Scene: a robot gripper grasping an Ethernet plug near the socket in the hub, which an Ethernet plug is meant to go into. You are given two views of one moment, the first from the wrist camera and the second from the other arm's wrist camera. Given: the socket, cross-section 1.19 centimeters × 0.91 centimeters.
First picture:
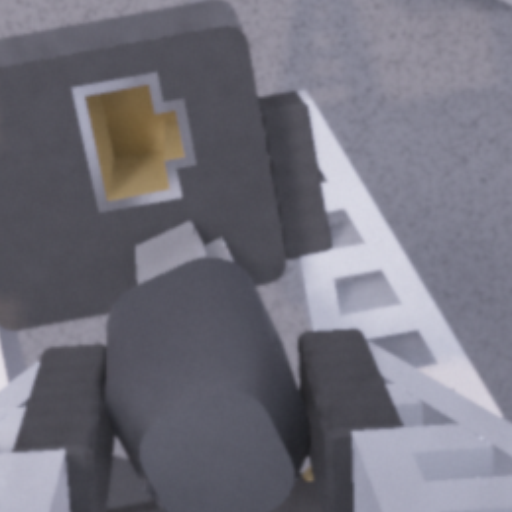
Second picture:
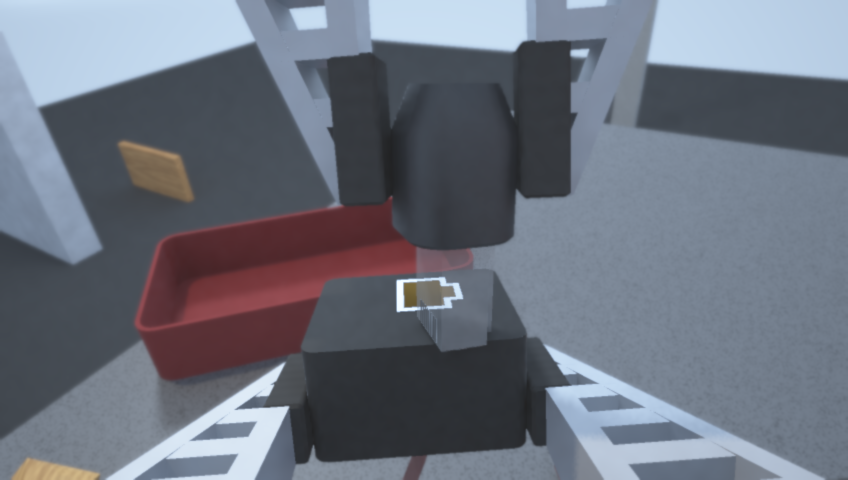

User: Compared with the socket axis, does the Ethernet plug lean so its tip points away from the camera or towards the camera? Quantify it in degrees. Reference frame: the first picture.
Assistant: 0°
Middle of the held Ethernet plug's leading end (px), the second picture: (449, 331)
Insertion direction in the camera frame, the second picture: [0.05, 0.96, 0.27]
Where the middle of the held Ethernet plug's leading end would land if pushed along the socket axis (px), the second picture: (449, 333)
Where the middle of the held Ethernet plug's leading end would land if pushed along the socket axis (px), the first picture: (185, 275)
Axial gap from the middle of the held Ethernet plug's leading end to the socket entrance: 0.5 mm
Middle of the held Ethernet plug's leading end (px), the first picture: (185, 277)
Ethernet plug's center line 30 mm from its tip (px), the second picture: (452, 121)
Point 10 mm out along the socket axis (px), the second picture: (419, 239)
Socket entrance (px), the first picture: (127, 143)
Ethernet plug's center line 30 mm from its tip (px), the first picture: (211, 429)
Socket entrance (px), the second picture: (422, 293)
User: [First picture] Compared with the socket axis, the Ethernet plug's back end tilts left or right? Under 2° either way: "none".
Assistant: Right
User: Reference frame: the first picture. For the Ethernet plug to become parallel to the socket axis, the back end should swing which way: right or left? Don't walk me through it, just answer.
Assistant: Left
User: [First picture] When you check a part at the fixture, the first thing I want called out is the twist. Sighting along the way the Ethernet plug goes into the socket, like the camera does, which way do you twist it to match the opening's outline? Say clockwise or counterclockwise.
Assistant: clockwise
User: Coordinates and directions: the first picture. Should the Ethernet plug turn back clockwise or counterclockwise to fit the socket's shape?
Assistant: clockwise
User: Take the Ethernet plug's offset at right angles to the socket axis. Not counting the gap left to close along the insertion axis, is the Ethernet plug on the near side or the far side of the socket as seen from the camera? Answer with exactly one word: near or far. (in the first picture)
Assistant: far
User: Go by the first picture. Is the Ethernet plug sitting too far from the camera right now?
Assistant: Yes
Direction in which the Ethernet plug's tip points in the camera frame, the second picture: [0.00, 0.96, 0.27]
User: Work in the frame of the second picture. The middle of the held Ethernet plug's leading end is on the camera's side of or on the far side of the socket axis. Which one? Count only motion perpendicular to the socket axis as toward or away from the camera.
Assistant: Camera's side
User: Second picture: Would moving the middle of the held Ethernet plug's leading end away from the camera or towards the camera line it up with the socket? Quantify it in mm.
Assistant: Away, 15.9 mm
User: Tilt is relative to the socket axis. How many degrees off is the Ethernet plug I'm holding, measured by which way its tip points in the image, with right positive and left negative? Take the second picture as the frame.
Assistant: -3°
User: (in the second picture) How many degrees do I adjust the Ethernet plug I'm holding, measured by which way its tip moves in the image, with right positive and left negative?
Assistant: 3°
